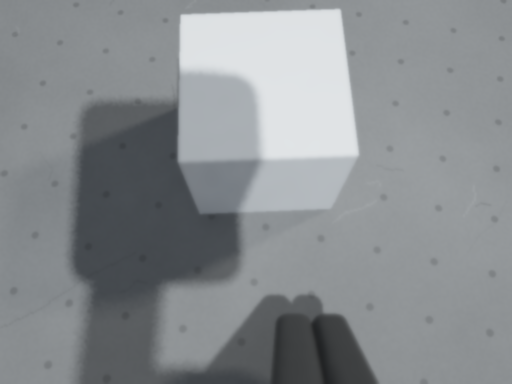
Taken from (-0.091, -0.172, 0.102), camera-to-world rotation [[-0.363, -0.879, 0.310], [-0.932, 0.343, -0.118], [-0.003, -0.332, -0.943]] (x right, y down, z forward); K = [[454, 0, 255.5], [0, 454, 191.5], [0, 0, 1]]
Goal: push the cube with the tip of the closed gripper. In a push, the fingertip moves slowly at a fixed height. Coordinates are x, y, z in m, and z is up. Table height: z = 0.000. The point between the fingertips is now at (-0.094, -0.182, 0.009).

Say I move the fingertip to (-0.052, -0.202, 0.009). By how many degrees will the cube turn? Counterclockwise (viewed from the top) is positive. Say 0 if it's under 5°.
36

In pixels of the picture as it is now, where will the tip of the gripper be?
(317, 133)

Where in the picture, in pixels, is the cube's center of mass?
(263, 121)

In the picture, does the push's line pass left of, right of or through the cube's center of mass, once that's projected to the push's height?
Right of it
